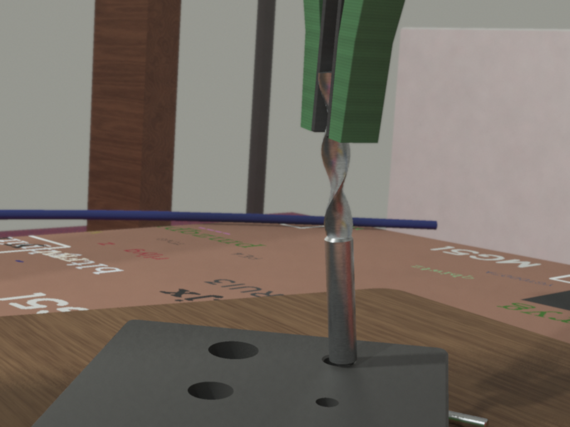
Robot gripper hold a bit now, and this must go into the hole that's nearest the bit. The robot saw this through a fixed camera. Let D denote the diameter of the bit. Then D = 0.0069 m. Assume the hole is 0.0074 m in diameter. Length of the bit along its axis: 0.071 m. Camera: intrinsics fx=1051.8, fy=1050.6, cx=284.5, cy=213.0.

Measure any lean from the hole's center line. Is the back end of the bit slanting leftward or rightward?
It slants leftward.
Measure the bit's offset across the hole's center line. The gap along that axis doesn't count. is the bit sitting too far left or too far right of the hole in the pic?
too far right
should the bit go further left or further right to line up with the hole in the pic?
further left
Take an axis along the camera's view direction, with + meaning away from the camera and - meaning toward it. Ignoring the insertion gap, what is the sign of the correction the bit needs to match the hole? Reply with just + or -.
+
